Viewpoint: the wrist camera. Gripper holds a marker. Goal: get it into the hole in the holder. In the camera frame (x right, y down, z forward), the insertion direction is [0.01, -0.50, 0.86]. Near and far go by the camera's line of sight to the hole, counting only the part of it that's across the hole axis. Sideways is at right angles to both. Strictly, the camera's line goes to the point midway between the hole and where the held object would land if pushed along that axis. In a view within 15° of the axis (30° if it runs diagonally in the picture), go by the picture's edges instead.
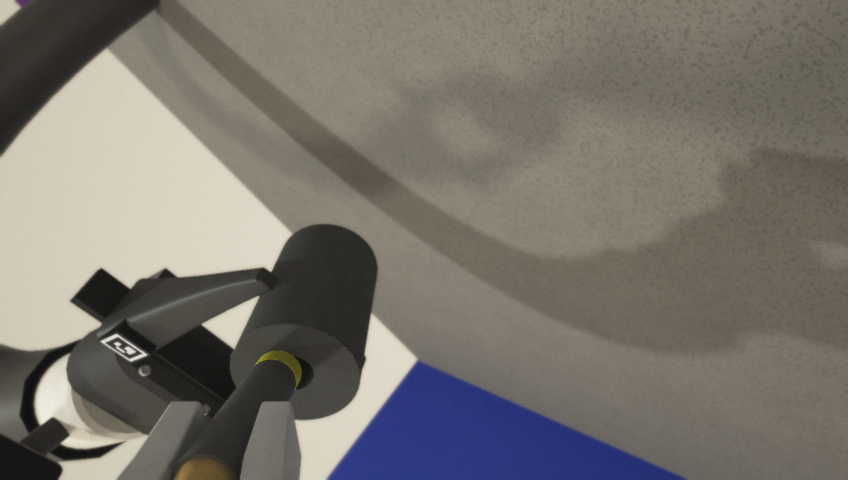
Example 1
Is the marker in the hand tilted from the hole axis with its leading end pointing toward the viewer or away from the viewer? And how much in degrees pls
19° away
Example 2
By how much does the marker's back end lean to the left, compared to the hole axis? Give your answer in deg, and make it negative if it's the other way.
6
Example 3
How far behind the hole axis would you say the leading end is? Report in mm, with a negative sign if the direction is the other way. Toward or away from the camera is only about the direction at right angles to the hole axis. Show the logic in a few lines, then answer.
Leading end at (279, 370), hole at (291, 373)
Gap along the axis ≈ 2.9 mm
Pushed straight in, it lands at (281, 364)
Its miss has a component of 5.5 px toward the viewer
Scale that way ≈ 2.16 px/mm
Offset = 5.5 / 2.16 = 2.5 mm
Answer: -2.5
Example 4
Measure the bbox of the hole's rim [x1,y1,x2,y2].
[268, 355, 314, 389]
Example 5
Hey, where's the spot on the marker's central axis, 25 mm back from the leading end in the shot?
(256, 406)
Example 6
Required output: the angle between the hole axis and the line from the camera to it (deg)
45
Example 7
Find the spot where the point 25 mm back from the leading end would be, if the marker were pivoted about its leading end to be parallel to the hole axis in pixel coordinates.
(258, 430)
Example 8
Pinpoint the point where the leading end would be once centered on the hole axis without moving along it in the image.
(289, 379)
